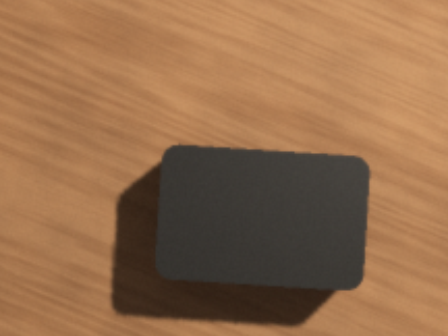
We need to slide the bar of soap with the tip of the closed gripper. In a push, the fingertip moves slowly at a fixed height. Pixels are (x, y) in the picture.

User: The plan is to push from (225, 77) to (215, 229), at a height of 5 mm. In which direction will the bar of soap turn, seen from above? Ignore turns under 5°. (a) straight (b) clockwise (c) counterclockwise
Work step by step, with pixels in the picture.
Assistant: In the picture, it goes mostly down.
The center of mass is at (259, 218).
The push's line passes left of the center of mass.
Pushing down, left of the center of mass, turns it counterclockwise.
Answer: c
